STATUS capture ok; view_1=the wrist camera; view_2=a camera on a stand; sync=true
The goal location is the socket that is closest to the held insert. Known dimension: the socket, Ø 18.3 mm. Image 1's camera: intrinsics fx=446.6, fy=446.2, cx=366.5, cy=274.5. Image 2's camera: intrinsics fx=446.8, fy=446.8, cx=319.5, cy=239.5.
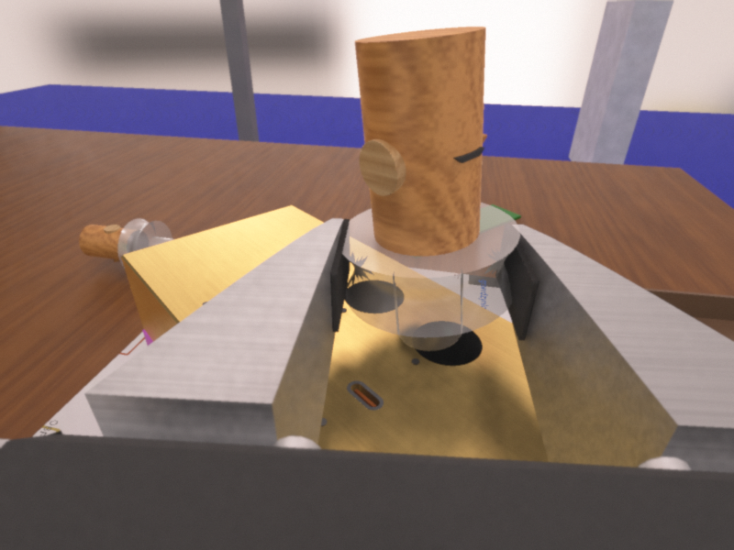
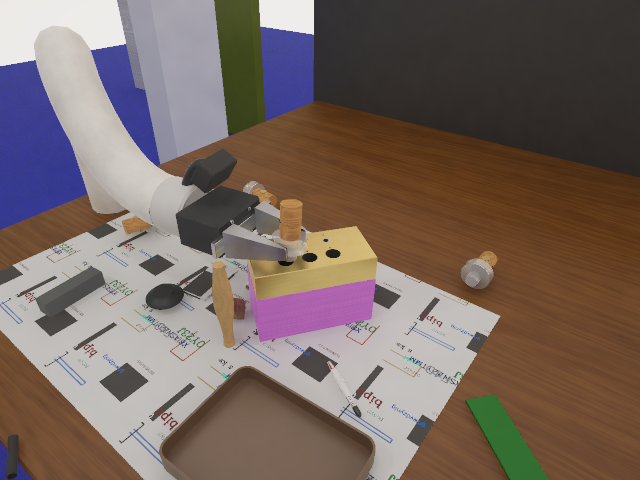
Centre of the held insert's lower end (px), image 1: [429, 330]
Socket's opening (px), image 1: [446, 342]
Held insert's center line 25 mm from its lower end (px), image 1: [426, 246]
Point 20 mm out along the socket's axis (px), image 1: [455, 277]
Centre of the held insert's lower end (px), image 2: [289, 258]
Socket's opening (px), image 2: [286, 261]
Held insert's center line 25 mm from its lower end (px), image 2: [290, 239]
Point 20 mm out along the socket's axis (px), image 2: [285, 247]
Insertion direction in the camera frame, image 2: [-0.02, 0.82, 0.57]
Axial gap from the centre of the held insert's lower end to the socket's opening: 2.1 mm
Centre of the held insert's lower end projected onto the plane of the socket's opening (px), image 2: [289, 259]
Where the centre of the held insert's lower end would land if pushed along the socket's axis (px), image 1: [428, 336]
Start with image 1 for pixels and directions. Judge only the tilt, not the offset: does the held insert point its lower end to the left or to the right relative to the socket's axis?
Right
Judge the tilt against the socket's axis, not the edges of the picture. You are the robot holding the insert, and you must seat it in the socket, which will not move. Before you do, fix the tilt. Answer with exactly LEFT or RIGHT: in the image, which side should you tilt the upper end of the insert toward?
RIGHT
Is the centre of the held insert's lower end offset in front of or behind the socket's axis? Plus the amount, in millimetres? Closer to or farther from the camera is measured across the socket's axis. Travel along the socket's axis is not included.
1.2 mm behind
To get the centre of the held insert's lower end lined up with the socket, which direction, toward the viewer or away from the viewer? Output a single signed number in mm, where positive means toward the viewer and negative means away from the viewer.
1.2
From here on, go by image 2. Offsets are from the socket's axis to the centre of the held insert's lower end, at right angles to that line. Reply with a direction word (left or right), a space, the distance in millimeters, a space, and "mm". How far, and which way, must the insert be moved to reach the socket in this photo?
left 4.1 mm
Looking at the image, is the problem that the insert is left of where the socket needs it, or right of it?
It's right of it.
